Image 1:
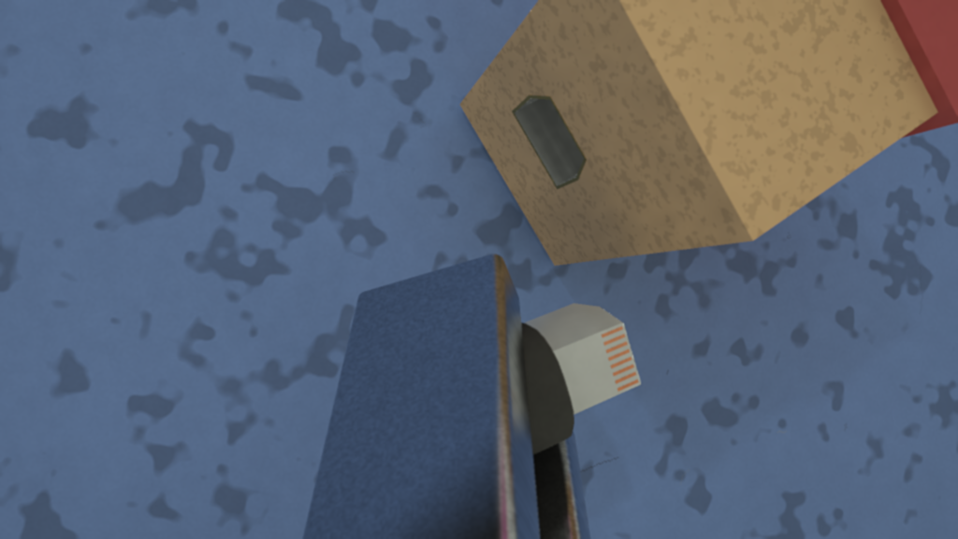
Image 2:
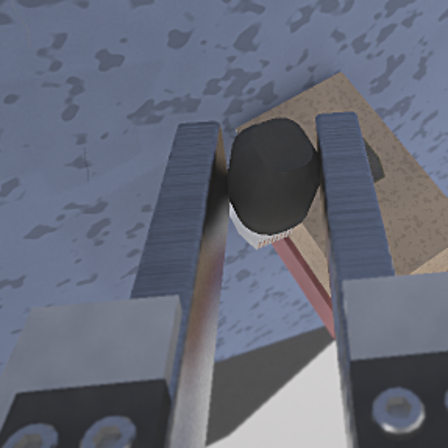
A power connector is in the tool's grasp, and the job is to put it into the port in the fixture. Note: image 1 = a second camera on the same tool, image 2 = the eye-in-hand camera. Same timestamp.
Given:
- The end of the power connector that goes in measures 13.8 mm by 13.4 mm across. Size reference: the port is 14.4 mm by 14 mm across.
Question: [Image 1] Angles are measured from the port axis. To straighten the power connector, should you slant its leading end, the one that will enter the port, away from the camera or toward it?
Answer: toward

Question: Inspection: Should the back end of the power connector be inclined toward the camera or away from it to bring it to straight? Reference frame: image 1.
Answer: The back end should be inclined 6° away from the camera.

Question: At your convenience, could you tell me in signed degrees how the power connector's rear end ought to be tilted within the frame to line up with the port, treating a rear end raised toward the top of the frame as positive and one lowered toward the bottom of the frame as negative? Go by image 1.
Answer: -12°

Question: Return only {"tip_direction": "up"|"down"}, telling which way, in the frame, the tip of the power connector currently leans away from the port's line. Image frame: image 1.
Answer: {"tip_direction": "down"}

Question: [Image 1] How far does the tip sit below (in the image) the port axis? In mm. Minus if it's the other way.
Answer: 31.6

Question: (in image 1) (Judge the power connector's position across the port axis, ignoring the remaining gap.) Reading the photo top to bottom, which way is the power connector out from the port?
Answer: Toward the bottom

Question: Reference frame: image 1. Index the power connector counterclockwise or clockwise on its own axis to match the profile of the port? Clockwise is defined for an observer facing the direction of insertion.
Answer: Counterclockwise

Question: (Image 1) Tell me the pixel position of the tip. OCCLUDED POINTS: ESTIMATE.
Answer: (608, 347)

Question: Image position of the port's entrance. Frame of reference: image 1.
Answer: (550, 140)

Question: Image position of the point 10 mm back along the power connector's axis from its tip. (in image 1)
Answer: (551, 371)

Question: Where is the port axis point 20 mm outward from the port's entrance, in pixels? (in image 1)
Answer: (443, 203)

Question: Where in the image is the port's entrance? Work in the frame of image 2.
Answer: (354, 165)

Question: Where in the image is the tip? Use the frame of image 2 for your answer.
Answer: (260, 219)

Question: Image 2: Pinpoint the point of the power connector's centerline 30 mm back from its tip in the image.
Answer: (279, 155)

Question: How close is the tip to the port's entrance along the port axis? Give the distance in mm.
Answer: 10.3 mm

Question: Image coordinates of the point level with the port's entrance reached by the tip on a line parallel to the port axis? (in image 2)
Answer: (264, 234)

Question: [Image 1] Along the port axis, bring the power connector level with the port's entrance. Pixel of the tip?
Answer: (660, 310)

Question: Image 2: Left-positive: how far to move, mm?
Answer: -25.4 mm

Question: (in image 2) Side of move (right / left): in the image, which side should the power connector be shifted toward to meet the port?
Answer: Right
